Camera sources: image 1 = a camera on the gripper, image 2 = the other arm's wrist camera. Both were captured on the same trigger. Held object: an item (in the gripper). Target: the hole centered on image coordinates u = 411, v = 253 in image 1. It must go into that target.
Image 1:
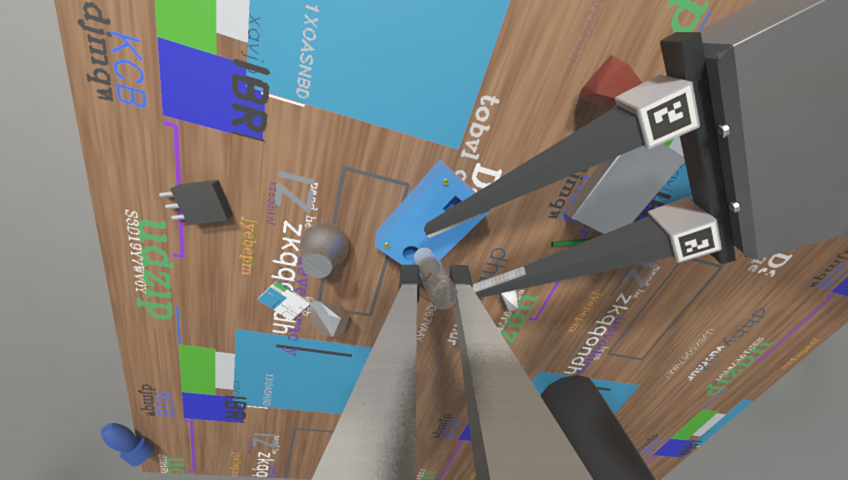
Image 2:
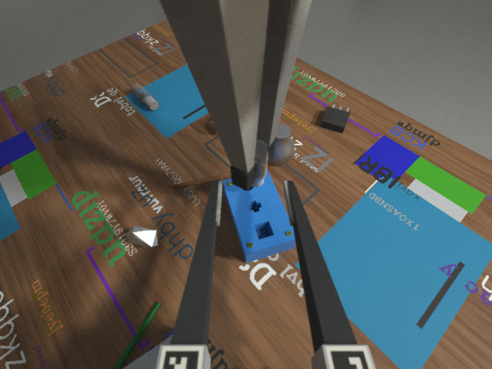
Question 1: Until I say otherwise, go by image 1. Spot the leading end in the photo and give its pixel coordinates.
[423, 256]
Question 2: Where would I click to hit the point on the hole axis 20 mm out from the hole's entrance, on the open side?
[413, 269]
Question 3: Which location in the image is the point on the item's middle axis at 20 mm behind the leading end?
[431, 271]
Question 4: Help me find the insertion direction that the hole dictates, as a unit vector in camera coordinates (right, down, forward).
[-0.09, -0.48, 0.87]
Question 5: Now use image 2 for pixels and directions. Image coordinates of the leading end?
[256, 180]
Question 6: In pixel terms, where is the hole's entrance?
[246, 185]
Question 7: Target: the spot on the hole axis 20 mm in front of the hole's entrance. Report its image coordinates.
[246, 171]
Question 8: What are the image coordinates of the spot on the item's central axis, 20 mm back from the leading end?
[256, 168]
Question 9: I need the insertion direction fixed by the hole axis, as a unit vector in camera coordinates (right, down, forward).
[0.04, 0.53, 0.85]
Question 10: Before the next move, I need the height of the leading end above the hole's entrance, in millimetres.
24.0
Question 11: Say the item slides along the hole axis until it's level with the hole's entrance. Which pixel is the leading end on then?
[255, 196]
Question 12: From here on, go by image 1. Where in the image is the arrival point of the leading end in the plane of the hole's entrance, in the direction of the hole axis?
[419, 237]
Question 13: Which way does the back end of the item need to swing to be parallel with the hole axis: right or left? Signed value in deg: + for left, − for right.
9
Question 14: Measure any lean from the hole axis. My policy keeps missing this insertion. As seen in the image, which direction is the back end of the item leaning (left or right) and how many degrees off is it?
Right, 9 degrees
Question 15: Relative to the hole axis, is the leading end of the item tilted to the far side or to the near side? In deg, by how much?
4° to the far side
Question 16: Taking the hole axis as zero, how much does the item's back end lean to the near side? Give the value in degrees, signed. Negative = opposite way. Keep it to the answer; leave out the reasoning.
4
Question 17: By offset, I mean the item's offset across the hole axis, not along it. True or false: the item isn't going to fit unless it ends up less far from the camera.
False
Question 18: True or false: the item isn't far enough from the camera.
True
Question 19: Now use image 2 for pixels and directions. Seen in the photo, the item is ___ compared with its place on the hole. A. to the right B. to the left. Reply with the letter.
A
